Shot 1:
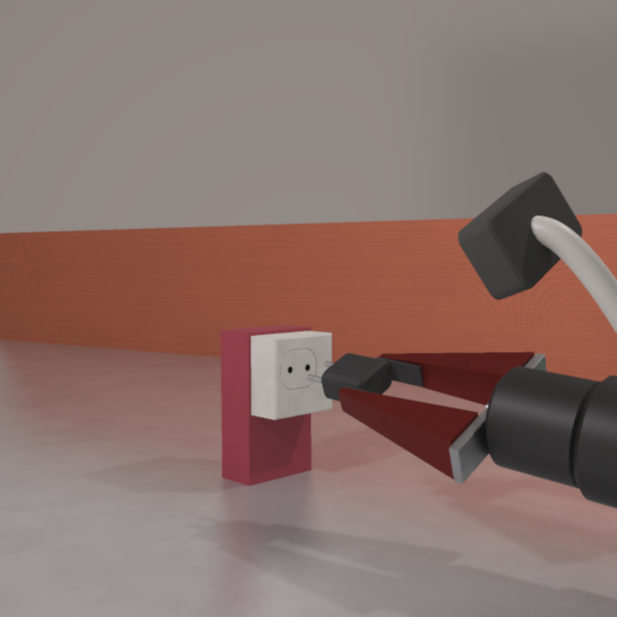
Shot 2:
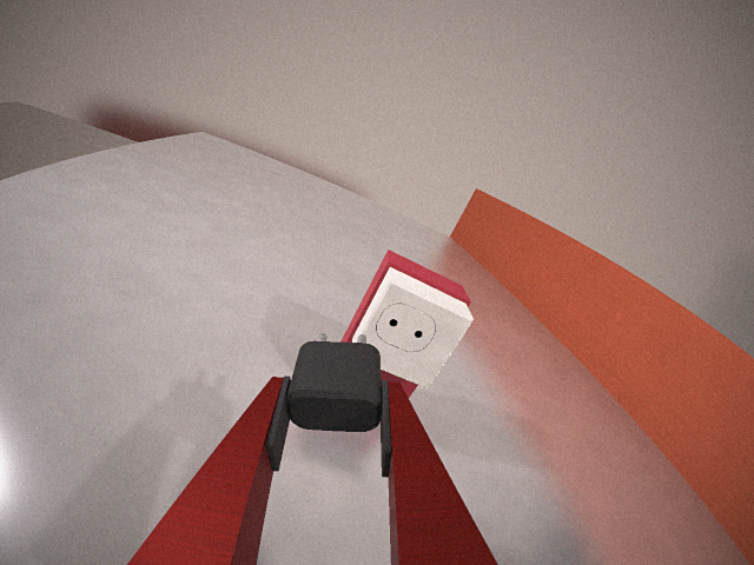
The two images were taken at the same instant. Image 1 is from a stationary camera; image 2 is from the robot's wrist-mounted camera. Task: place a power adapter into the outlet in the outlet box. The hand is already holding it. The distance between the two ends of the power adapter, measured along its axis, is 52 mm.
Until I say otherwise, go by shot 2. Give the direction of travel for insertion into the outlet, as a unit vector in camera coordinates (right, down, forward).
[0.03, -0.33, 0.94]
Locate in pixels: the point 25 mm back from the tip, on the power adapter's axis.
(338,369)
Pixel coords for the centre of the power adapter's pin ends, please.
(342,336)
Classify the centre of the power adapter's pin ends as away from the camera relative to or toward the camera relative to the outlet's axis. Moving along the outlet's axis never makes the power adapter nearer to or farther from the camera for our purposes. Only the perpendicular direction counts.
Toward
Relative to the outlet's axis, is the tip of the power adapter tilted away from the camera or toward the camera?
Toward
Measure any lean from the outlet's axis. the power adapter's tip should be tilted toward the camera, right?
no
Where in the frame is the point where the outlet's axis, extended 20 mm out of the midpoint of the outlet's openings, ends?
(407,343)
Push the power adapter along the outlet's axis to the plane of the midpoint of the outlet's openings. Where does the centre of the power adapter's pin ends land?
(353,290)
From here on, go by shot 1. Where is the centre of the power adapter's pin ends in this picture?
(317,370)
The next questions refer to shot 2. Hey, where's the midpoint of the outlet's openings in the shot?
(406,328)
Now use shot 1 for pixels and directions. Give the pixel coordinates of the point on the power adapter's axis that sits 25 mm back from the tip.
(345,376)
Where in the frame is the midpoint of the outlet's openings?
(299,368)
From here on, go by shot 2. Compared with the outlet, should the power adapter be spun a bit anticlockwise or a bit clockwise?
clockwise
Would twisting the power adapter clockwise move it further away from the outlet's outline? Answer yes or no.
No
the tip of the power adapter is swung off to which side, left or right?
left
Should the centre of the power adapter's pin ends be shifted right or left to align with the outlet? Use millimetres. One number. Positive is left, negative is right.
-35.5
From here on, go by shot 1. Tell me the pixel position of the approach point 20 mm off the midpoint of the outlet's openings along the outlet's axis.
(316,371)
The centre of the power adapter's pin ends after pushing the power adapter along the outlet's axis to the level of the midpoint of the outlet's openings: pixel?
(257,362)
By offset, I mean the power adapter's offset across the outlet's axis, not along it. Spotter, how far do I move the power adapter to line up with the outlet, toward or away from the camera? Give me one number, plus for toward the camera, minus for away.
-43.7 mm
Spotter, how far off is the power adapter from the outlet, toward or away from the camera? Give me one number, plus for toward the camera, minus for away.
+43.7 mm
